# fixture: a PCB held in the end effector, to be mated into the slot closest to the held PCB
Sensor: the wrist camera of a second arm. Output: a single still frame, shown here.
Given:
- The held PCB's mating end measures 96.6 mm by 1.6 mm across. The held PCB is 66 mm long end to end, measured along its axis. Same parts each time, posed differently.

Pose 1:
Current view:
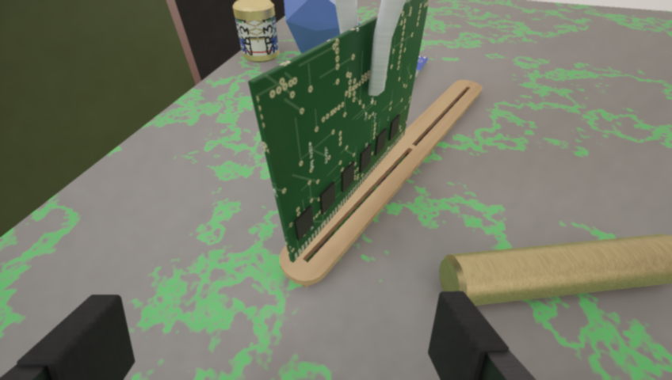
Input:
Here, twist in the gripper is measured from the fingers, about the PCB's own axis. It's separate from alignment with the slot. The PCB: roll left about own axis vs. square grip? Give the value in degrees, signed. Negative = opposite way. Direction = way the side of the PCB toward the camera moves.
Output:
30
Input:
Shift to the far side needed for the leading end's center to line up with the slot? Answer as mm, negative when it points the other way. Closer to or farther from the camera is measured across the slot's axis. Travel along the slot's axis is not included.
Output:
9.2
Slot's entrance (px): [367, 194]

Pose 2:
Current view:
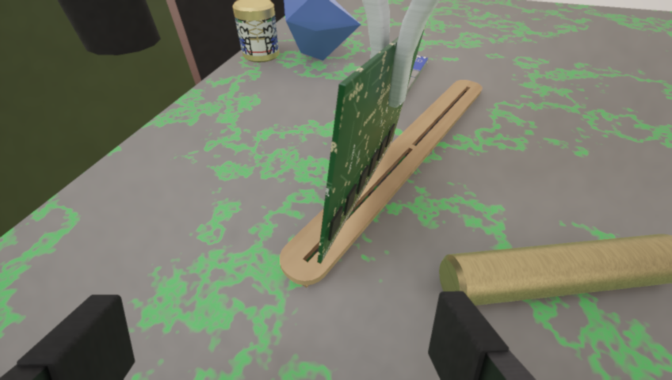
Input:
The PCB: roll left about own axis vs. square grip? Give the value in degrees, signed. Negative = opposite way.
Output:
-8
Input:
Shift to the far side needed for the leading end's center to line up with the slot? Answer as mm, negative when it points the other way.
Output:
4.8
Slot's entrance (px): [367, 194]

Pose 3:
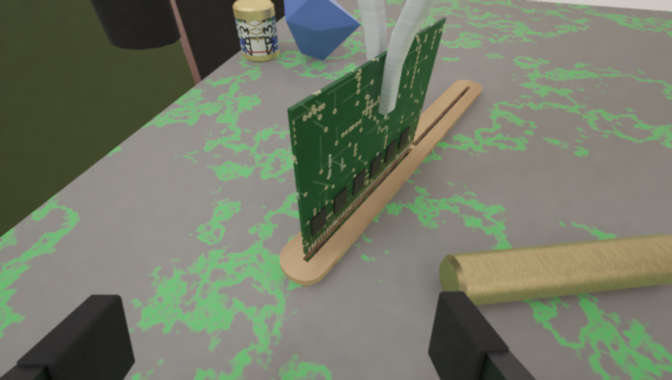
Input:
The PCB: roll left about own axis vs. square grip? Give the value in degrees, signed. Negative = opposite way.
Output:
0
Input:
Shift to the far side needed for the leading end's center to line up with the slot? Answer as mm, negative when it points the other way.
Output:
0.2
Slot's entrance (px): [367, 194]

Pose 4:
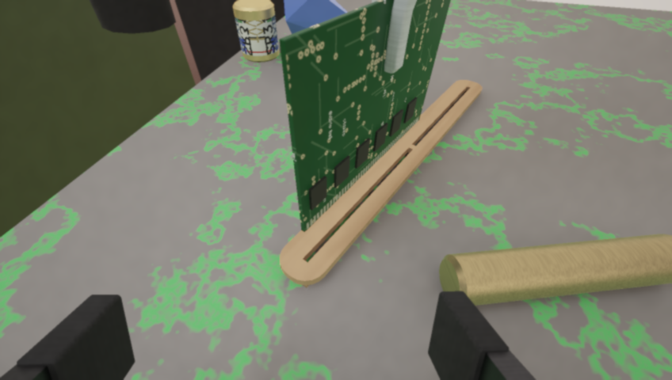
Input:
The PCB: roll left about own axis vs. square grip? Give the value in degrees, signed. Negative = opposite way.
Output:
0
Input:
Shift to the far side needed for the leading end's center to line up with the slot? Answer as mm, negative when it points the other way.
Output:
0.0
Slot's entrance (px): [367, 194]

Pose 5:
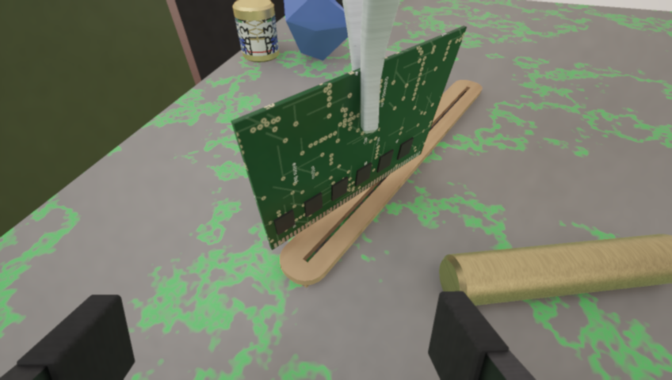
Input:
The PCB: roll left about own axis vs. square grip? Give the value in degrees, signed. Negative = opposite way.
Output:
-27
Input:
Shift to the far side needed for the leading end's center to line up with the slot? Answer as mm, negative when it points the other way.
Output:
5.4
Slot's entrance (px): [367, 194]

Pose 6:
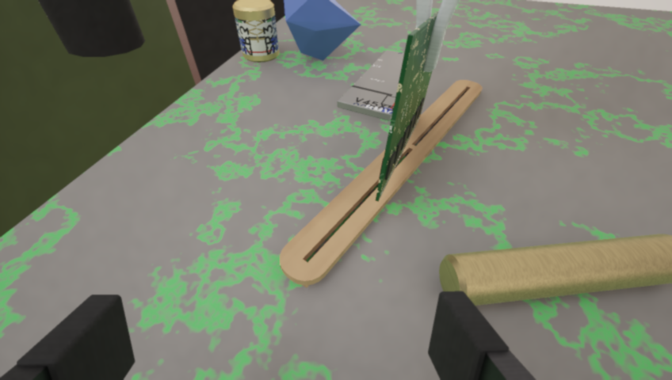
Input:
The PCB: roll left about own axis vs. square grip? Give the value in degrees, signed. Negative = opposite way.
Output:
0
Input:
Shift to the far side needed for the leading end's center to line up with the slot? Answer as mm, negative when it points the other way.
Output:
-32.1
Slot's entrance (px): [367, 194]
